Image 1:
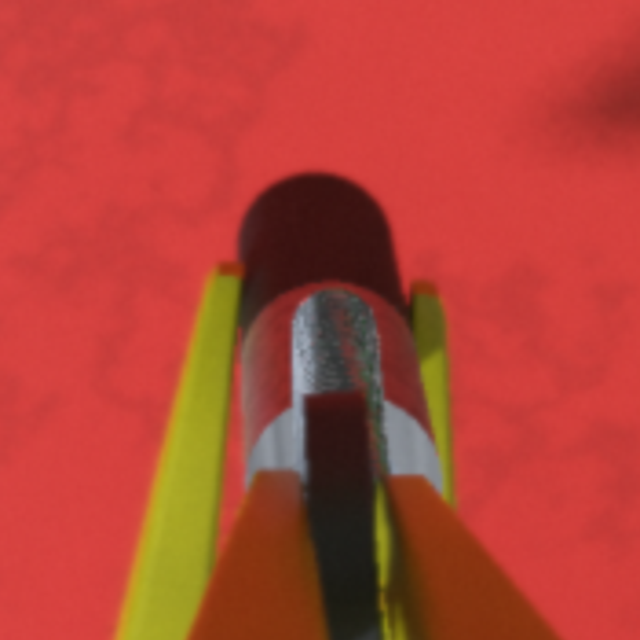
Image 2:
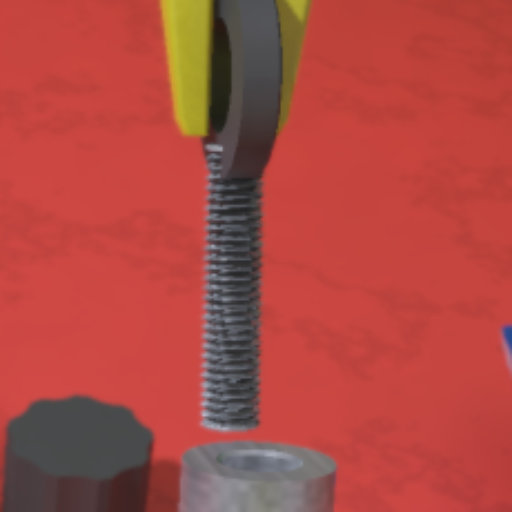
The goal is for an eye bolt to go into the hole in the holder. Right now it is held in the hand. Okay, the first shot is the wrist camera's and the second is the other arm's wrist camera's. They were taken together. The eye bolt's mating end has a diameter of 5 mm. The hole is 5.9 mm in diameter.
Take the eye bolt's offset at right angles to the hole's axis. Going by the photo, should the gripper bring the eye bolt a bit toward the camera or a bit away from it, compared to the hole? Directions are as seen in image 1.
A bit away from the camera, 10 mm.
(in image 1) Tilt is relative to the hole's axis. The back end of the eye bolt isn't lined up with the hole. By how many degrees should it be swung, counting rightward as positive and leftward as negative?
+2°
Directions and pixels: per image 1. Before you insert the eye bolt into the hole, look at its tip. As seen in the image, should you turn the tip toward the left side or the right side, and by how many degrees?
The left side, 2 degrees
